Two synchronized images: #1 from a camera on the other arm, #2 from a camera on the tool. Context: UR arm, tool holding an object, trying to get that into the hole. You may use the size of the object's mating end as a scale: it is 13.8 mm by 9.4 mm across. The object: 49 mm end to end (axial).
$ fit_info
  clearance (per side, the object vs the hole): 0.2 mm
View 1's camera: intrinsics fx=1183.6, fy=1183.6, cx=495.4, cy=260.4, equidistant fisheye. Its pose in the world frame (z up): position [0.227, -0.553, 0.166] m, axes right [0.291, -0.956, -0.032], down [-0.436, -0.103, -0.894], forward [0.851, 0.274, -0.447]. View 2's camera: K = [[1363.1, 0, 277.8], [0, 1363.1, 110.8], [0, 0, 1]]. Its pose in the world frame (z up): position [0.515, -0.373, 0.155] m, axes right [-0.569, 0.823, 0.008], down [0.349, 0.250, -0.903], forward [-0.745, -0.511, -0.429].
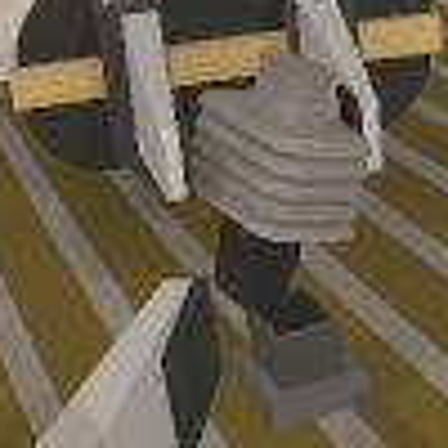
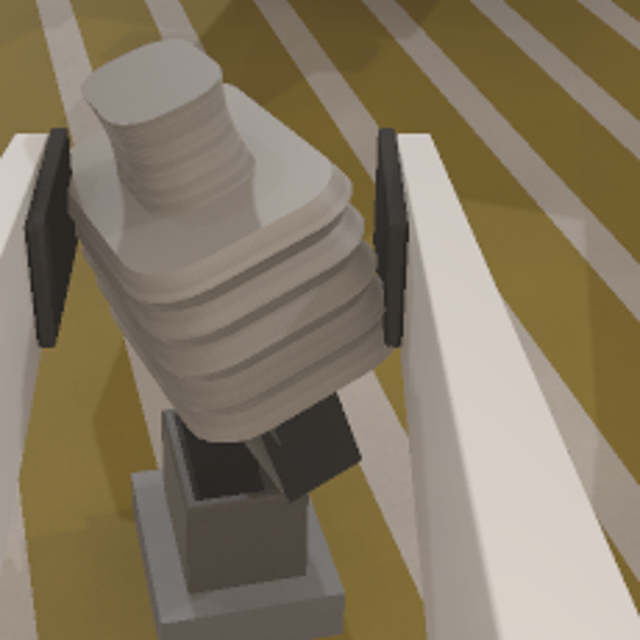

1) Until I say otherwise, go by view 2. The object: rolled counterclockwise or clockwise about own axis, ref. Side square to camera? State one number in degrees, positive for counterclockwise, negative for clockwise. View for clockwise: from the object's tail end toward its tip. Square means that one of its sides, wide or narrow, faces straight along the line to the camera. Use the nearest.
11
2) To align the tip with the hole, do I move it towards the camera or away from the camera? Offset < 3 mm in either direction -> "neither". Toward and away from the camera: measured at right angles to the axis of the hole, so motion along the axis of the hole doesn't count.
Away
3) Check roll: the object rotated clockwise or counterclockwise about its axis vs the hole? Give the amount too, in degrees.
Counterclockwise, 12°
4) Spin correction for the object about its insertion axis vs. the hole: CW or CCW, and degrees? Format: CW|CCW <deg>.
CW 12
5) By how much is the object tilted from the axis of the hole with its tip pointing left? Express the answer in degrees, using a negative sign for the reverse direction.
-18
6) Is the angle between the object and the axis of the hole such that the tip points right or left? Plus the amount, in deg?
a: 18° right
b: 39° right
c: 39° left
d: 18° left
a
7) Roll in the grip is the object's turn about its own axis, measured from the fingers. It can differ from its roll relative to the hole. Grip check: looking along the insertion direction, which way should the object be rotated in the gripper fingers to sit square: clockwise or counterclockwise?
Clockwise
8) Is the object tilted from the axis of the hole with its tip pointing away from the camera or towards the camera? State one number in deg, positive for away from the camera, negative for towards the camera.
3
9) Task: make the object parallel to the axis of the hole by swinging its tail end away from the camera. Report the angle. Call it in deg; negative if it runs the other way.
3
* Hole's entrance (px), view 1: [290, 311]
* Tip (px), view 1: [247, 296]
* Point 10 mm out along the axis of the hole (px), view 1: [284, 267]
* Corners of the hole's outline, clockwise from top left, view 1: [256, 303], [299, 291], [325, 319], [280, 332]
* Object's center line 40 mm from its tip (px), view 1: [286, 109]
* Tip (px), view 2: [300, 450]
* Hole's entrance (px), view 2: [231, 448]
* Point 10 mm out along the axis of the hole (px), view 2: [231, 378]
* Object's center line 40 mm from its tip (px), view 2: [181, 159]
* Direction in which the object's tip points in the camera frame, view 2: [0.30, 0.84, 0.45]
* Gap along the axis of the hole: 2.9 mm
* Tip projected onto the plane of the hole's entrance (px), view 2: [300, 471]
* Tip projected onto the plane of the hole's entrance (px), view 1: [249, 309]
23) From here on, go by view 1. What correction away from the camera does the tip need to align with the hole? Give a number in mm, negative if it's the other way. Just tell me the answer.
-3.2
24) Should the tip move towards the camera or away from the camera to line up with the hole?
Towards
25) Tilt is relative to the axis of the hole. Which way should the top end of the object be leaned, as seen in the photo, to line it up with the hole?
Left
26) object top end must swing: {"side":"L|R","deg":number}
{"side":"L","deg":18}
